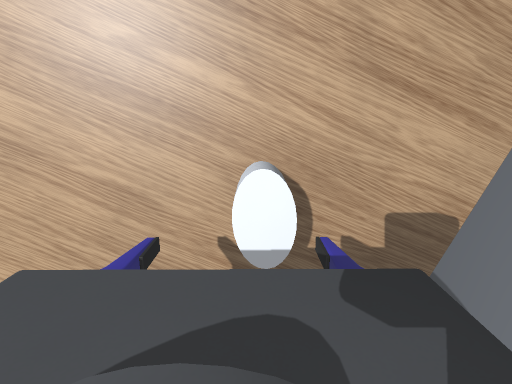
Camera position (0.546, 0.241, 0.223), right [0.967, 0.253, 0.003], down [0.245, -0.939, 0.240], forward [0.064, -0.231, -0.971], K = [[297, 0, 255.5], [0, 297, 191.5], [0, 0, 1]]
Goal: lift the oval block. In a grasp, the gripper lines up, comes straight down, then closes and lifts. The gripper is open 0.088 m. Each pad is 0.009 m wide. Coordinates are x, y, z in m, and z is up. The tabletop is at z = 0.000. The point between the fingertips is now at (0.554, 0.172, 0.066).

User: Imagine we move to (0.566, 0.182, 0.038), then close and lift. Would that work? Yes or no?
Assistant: No

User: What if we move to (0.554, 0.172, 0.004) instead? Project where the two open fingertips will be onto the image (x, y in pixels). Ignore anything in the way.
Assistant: (185, 210) and (299, 210)

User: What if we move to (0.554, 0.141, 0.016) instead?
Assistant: (173, 253) and (289, 253)
